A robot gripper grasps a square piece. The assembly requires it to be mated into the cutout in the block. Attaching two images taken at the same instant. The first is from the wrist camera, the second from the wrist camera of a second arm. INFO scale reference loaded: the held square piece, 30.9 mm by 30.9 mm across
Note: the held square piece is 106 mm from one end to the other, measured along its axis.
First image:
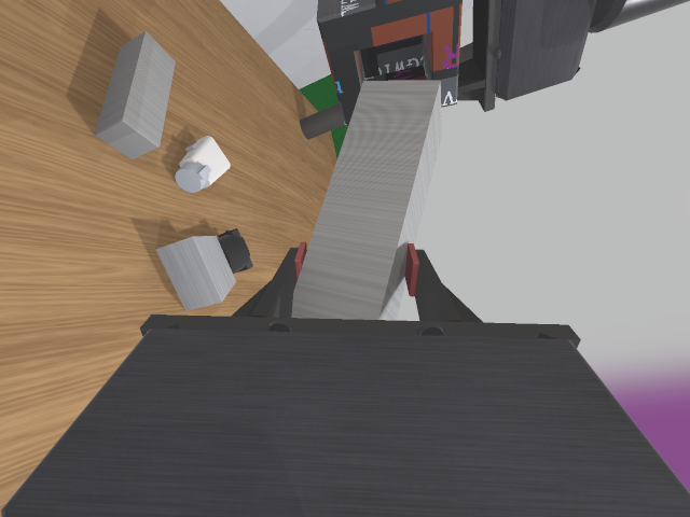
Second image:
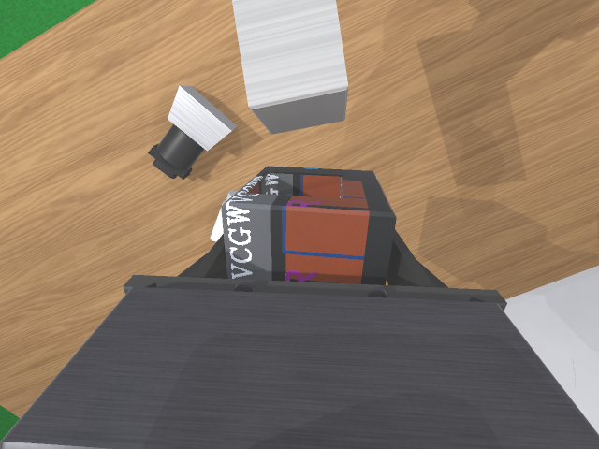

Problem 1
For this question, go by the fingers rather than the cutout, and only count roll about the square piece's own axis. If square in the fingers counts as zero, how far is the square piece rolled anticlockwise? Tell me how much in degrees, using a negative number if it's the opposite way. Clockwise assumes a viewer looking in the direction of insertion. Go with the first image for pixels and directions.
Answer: 15.4
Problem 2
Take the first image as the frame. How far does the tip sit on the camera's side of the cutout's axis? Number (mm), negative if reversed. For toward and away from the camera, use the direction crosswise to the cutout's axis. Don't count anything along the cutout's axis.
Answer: 1
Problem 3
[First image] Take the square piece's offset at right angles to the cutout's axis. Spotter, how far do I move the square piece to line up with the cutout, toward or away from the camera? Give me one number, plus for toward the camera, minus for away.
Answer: -1 mm
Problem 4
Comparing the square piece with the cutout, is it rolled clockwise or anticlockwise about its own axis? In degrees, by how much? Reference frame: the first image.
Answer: 1.5° anticlockwise
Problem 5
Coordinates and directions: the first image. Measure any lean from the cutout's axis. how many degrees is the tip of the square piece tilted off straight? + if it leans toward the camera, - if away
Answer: +11.9°
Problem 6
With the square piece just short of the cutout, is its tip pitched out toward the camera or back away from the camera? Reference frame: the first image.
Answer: Out toward the camera
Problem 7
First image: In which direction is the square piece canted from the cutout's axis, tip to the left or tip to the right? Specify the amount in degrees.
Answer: 20.5° right
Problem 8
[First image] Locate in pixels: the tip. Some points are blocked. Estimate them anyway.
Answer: (405, 107)
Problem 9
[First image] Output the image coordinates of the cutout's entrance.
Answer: (396, 79)
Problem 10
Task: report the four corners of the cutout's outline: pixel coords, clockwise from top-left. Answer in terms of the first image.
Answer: (355, 51), (431, 33), (432, 103), (367, 116)
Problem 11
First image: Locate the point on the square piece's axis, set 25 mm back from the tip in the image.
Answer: (391, 156)
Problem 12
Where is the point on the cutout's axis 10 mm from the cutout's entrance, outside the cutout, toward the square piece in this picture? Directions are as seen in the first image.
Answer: (398, 91)
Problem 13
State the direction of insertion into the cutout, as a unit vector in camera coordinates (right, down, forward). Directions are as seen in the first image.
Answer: [0.00, -0.84, 0.53]
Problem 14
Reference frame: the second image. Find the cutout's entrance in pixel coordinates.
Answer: (299, 182)
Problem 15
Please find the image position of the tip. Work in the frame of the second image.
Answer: (303, 115)
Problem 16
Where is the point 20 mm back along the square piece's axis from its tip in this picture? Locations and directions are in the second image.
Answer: (294, 59)
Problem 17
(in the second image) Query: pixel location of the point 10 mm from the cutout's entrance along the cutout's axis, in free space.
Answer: (299, 157)
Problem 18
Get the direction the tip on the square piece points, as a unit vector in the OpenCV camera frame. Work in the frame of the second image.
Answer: [0.15, 0.99, 0.02]
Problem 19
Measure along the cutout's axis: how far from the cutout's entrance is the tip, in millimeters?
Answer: 25 mm
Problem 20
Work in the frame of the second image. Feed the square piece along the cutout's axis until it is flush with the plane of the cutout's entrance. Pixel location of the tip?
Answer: (301, 184)
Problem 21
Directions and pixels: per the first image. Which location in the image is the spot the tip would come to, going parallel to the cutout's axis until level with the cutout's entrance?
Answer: (400, 76)
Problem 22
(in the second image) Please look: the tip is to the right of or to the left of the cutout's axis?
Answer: Right
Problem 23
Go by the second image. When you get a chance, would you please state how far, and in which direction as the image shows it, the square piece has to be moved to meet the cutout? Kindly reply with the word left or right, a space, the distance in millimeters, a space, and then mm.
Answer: left 1 mm
